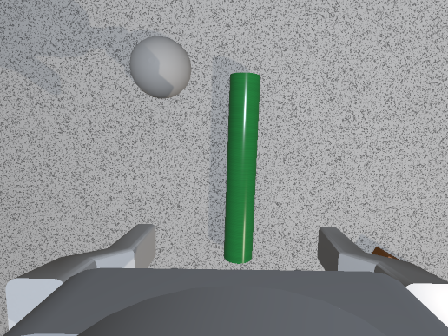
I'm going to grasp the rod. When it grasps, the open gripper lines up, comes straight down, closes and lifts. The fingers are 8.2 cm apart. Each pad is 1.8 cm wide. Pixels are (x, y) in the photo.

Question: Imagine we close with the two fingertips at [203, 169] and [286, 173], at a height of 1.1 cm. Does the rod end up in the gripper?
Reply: Yes.
